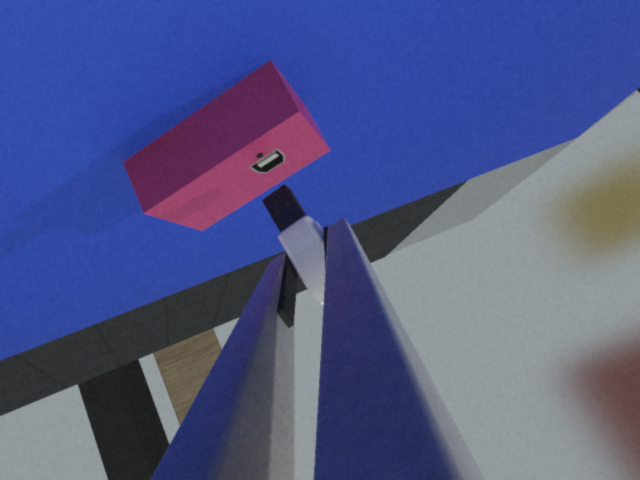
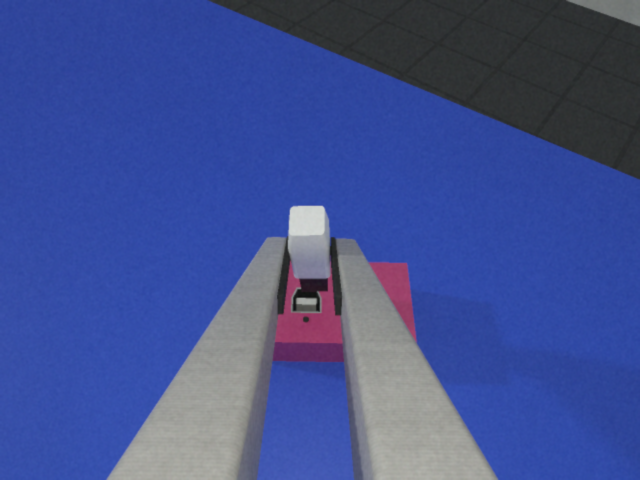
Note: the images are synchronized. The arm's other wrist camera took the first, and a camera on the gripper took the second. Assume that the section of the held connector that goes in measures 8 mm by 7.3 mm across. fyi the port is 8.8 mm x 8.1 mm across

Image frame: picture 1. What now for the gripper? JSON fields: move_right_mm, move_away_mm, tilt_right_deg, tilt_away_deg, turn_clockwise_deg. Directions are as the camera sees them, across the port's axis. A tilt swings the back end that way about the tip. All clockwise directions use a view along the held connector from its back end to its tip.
{"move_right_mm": 2.1, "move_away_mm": -2.4, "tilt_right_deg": -4, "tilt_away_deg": 4, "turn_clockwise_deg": 0}
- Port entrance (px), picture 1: [269, 162]
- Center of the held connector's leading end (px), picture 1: [278, 195]
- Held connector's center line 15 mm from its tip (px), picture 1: [303, 237]
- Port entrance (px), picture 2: [306, 300]
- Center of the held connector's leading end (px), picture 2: [314, 281]
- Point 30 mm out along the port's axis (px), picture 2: [306, 249]
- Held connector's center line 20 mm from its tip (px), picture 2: [310, 249]
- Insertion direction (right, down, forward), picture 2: [-0.03, 0.56, 0.83]
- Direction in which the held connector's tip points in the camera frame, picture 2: [0.05, 0.52, 0.86]
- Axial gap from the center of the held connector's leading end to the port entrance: 9 mm
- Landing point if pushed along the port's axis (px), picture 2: [314, 295]
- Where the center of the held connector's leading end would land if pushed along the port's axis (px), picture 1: [264, 169]

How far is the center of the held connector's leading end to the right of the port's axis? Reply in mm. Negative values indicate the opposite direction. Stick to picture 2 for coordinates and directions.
3

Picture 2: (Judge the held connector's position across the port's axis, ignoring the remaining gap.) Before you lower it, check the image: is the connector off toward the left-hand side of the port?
No
